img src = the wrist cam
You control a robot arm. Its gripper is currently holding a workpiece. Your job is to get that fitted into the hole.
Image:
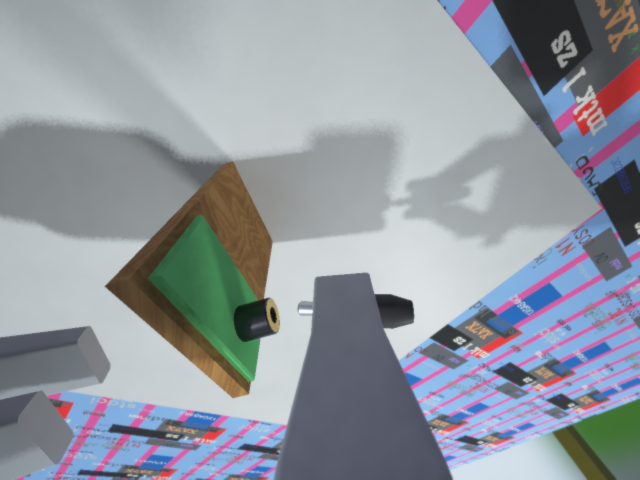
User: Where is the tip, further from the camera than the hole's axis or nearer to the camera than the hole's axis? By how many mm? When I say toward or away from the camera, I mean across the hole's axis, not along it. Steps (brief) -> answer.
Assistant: Tip at [298, 308], hole at [273, 315]
Gap along the axis ≈ 8.8 mm
Pushed straight in, it lands at [277, 314]
Its miss has a component of 4.5 px further from the camera
Scale that way ≈ 0.91 px/mm
Offset = 4.5 / 0.91 = 4.9 mm
Answer: Further, 4.9 mm
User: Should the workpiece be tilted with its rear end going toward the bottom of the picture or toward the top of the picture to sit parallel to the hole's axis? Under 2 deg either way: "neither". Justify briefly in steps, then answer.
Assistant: Tip at [298, 308]
30 mm back along its center line: [378, 310]
If it were straight, that would be at [374, 287]
The difference has a component of 23.0 px toward the bottom of the picture
At about 2.79 px/mm, that's 23.0 / 2.79 = 8.2 mm
Its rear end leans asin(8.2 / 30) = 16° that way, so its tip points toward the top of the picture
Answer: Up
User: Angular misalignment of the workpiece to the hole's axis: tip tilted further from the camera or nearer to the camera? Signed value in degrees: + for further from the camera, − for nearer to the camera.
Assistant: 3
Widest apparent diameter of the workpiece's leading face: 10 px
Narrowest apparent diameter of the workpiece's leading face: 3 px
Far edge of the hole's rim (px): [276, 314]
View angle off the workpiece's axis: 73 deg
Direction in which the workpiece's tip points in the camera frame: [-0.98, 0.02, 0.19]
